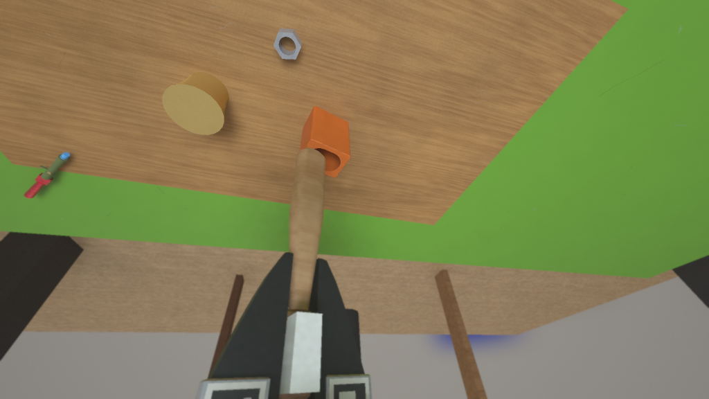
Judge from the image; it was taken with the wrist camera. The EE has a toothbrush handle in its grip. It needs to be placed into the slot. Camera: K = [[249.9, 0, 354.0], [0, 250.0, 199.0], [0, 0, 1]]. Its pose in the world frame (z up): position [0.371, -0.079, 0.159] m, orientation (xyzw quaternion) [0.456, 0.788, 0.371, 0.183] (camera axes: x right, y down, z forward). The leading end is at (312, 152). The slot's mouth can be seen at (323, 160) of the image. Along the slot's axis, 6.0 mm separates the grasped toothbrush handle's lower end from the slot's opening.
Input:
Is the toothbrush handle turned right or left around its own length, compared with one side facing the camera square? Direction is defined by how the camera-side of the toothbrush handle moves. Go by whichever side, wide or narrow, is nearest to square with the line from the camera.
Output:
right

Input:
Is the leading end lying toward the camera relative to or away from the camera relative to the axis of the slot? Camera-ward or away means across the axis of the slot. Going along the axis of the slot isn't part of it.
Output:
toward

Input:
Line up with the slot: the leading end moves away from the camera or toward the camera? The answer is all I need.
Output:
away

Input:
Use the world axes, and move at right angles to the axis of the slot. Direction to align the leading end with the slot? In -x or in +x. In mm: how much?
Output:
6 mm +x

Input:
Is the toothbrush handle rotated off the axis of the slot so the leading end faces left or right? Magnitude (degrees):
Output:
0 degrees

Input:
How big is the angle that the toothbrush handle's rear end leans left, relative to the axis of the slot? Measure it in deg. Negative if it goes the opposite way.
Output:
0

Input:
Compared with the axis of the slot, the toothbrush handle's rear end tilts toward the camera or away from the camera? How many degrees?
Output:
5 degrees away

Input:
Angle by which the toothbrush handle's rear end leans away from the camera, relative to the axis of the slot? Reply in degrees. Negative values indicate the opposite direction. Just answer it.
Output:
5

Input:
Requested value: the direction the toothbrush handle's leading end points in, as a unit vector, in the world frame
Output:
[-0.07, -0.04, -1.00]

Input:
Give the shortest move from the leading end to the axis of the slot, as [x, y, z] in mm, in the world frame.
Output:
[6.2, 10.4, 0.0]
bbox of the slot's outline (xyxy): [307, 148, 340, 171]
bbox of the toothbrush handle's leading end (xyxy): [303, 147, 320, 157]
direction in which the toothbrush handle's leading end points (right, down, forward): [-0.04, -0.80, 0.60]
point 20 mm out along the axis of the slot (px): (322, 183)
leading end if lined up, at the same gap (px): (323, 166)
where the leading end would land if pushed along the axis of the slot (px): (312, 146)
